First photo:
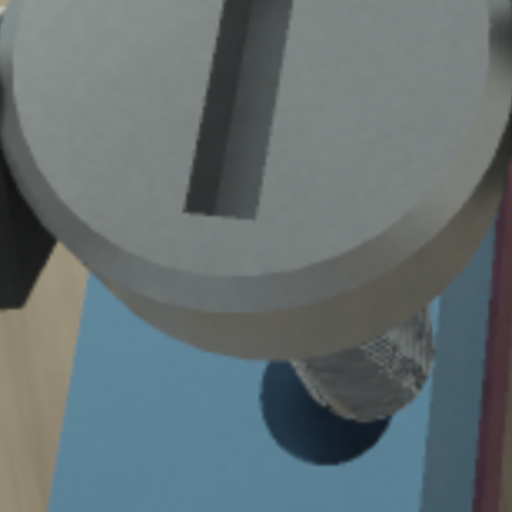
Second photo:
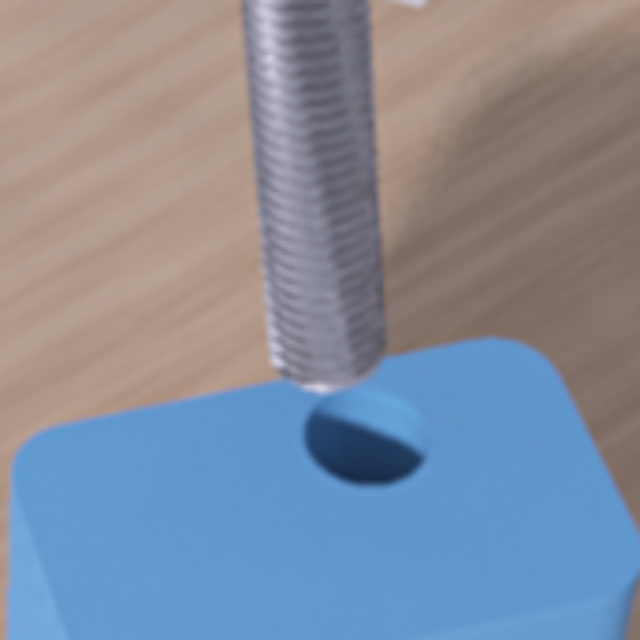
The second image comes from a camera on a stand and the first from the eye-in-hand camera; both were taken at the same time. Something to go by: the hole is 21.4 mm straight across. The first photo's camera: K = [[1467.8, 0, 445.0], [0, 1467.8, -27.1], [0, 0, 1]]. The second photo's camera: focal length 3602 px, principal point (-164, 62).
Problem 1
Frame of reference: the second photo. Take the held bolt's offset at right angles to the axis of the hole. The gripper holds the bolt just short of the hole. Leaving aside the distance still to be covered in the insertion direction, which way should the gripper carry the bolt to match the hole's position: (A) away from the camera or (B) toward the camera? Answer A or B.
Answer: B
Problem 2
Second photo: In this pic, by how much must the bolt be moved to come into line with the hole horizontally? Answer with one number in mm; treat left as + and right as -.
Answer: -8.1 mm
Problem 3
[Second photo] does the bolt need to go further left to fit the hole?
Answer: no
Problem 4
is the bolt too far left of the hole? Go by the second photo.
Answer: yes
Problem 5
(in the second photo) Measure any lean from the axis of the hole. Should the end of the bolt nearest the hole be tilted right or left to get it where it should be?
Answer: left
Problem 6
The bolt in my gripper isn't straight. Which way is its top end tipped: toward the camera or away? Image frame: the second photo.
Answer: Away from the camera.
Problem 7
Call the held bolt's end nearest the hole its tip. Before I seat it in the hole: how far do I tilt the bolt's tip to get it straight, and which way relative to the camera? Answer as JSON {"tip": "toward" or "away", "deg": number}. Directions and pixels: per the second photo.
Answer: {"tip": "away", "deg": 2}
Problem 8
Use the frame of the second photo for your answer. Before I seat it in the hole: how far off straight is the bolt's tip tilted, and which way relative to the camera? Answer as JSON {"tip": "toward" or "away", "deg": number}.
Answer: {"tip": "toward", "deg": 2}
